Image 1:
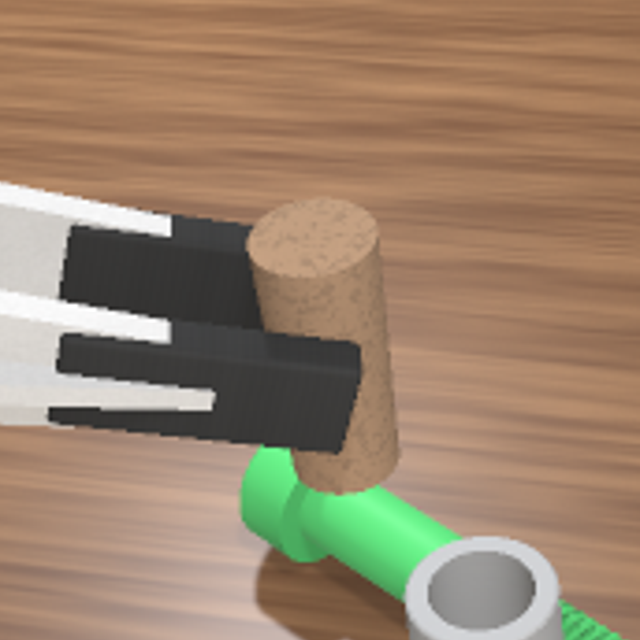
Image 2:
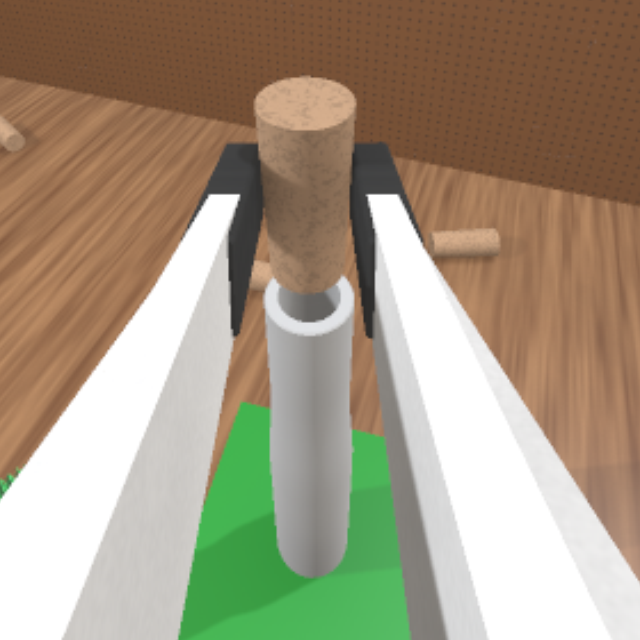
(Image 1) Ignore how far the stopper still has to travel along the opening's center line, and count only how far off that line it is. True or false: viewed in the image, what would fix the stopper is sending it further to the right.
True
